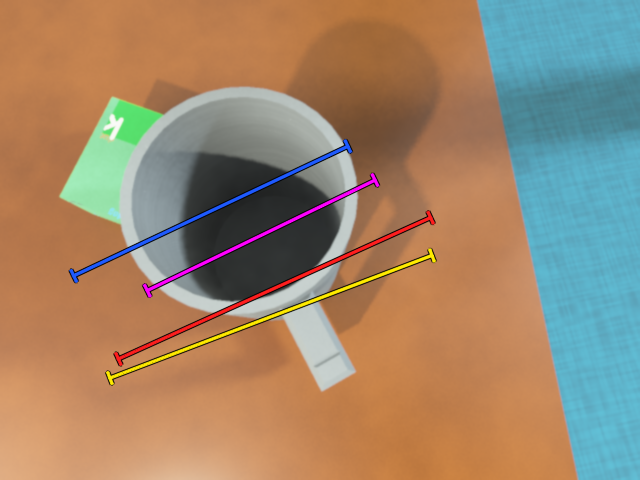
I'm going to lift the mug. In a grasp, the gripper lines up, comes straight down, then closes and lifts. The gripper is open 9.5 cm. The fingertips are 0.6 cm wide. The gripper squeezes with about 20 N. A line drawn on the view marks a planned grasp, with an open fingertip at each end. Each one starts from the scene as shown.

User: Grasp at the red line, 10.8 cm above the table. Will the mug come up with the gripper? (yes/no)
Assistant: no

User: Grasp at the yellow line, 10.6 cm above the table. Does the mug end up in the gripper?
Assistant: No.
